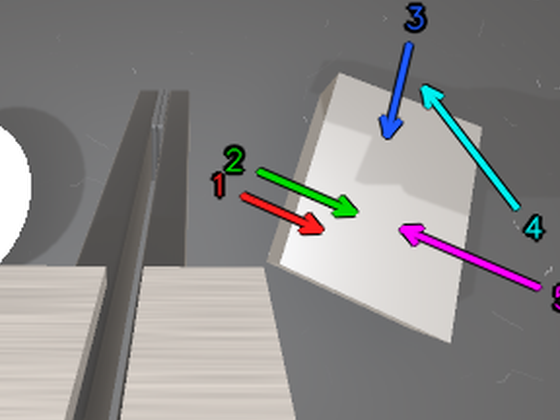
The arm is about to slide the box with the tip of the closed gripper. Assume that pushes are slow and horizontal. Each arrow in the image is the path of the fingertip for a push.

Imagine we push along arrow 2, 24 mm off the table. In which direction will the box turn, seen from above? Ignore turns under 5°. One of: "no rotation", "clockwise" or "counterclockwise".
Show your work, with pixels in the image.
The push goes from (260, 171) to (353, 212).
In the image, it goes mostly right.
The center of mass is at (372, 195). Projected to the push's height, it's at (378, 193).
The push's line passes below the center of mass.
Pushing right, below the center of mass, turns it counterclockwise.
Answer: counterclockwise
